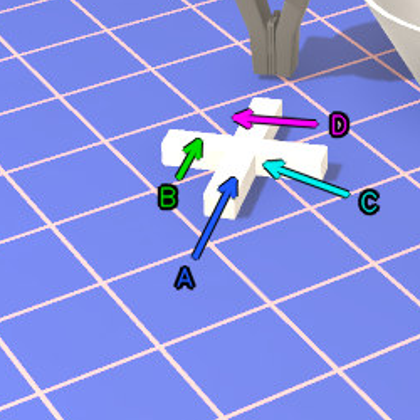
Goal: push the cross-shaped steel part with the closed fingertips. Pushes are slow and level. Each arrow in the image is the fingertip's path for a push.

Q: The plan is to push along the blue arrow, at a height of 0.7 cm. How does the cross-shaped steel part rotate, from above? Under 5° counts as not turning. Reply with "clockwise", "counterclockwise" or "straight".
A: straight
